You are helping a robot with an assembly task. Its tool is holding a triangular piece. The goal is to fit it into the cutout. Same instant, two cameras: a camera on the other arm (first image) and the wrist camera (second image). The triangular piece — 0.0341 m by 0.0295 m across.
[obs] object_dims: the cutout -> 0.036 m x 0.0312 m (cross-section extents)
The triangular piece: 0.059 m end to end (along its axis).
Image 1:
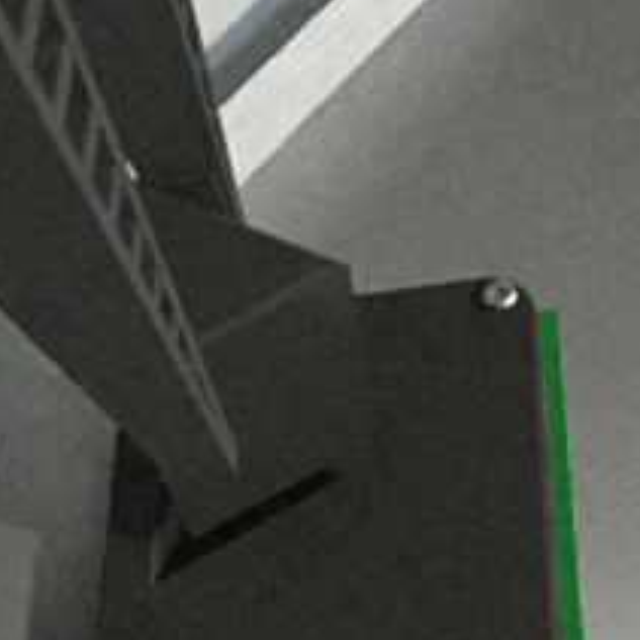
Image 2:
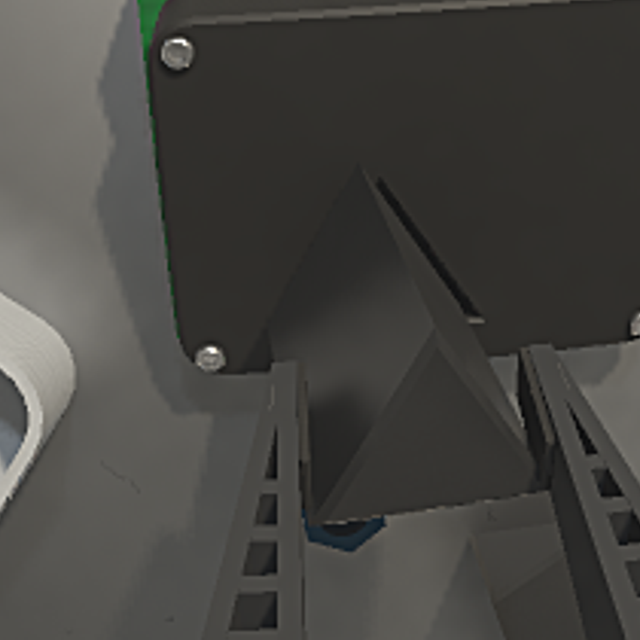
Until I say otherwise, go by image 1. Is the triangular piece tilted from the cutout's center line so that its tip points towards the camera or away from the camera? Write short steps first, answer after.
If it were straight, the triangular piece would be seen about 33° from end-on
It's seen about 25° from end-on
Its back end leans 33 - 25 = 8° towards the camera, so its tip points away from the camera
Final answer: away

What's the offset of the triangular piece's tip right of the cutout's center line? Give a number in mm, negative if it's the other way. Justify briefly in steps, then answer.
Tip at [256, 445], cutout at [217, 486]
Gap along the axis ≈ 5.8 mm
Pushed straight in, it lands at [264, 462]
Its miss has a component of 52.5 px right
Scale that way ≈ 5.81 px/mm
Offset = 52.5 / 5.81 = 9.0 mm
Final answer: +9.0

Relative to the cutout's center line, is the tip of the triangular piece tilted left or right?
left
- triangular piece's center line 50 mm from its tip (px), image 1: [207, 305]
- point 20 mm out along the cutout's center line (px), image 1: [185, 429]
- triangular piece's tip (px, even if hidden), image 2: [361, 263]
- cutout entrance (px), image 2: [382, 281]
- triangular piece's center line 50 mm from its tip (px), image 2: [423, 421]
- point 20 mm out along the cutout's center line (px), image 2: [392, 347]
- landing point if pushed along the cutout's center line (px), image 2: [358, 245]

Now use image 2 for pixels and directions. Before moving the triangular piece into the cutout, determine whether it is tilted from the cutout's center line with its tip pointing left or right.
left

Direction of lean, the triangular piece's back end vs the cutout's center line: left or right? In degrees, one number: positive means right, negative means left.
+7

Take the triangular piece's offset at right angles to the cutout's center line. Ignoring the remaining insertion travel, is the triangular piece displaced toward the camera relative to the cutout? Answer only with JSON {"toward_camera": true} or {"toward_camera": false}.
{"toward_camera": true}
